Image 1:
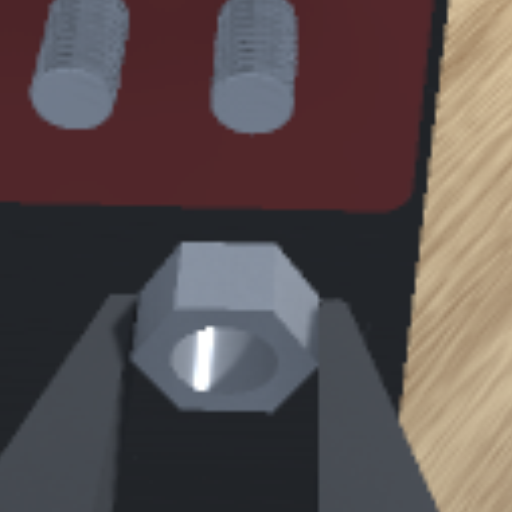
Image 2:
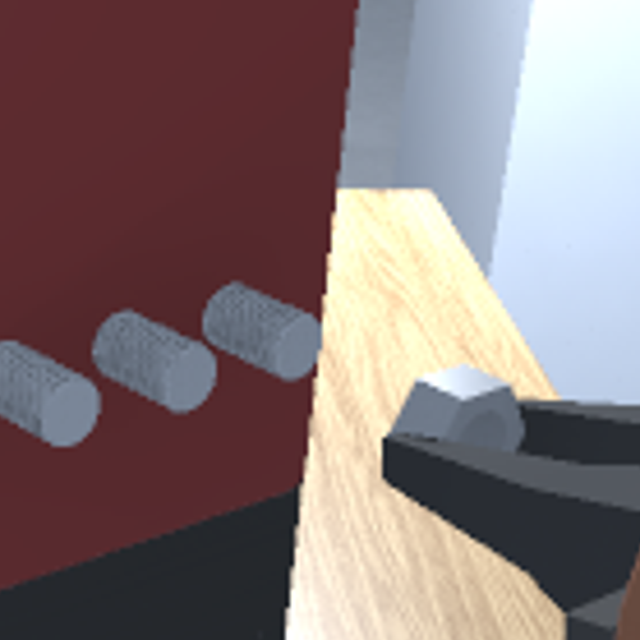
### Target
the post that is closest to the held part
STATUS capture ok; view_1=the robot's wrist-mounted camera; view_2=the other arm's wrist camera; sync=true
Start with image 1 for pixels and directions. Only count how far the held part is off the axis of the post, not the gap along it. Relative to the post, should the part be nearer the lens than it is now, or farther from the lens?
Nearer
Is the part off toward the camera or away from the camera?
away from the camera
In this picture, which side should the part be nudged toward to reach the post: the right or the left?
It should be nudged toward the right.
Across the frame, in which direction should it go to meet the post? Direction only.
right
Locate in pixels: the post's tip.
[252, 105]
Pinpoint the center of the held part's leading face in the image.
[230, 293]
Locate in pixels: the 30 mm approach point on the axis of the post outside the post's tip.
[239, 309]
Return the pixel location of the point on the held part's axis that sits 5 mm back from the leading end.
[226, 333]
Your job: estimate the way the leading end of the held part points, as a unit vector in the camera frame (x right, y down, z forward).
[0.01, -0.64, 0.77]
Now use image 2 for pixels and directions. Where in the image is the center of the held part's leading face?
[431, 425]
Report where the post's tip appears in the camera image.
[300, 348]
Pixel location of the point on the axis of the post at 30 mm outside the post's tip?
[457, 420]
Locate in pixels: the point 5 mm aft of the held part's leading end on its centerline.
[458, 438]
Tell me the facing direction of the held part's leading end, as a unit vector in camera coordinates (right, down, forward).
[-0.59, -0.42, 0.68]
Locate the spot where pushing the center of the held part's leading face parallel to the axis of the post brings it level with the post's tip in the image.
[293, 361]
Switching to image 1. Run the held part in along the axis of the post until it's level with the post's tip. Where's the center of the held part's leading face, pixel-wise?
[242, 116]
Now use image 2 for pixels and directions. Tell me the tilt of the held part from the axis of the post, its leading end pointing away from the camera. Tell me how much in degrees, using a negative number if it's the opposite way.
0
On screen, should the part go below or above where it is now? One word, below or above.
above
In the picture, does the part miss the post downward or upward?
It misses downward in the picture.
